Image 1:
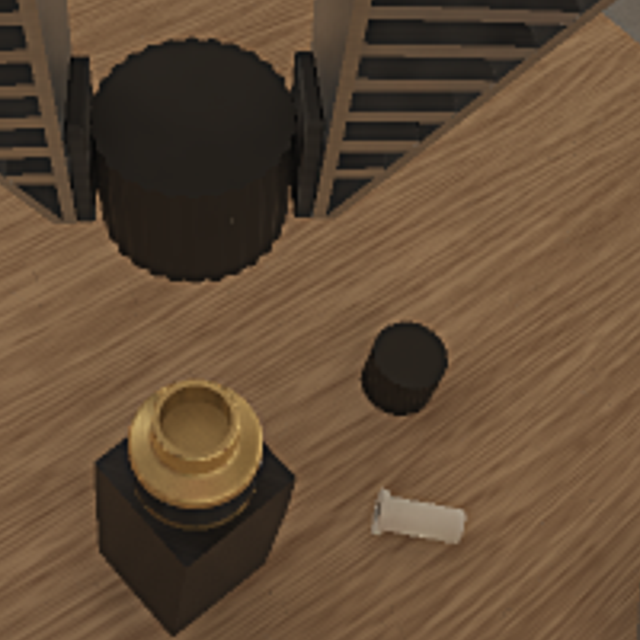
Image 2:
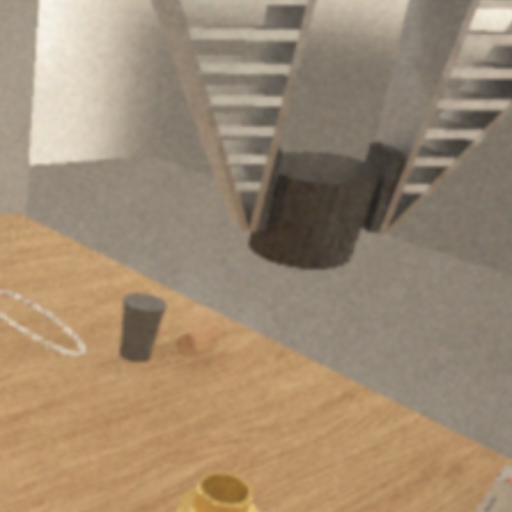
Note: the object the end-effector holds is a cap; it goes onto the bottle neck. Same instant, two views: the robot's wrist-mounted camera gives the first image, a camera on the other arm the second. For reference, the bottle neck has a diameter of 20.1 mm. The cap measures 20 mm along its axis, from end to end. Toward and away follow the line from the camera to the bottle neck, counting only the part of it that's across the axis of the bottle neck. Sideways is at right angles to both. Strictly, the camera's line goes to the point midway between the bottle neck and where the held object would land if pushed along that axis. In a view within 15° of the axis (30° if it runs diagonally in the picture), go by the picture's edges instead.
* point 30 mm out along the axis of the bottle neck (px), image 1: (196, 357)
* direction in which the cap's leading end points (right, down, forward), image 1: [0.04, 0.50, 0.87]

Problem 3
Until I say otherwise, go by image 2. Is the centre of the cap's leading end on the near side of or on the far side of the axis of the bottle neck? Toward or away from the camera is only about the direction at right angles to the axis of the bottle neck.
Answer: near side

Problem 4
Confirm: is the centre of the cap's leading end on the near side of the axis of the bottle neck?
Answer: yes
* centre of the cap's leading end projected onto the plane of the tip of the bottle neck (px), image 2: (227, 498)
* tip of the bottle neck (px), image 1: (195, 418)
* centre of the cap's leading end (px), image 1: (194, 203)
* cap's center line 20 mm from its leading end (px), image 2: (321, 168)
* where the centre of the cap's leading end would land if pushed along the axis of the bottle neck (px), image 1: (193, 441)
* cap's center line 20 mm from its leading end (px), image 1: (192, 114)
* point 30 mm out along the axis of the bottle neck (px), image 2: (244, 420)
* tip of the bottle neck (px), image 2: (225, 488)
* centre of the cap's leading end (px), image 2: (299, 248)

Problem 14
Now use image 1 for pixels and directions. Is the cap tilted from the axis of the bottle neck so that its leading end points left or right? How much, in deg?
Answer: right, 1 degree

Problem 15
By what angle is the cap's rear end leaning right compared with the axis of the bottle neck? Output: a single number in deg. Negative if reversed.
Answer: -1
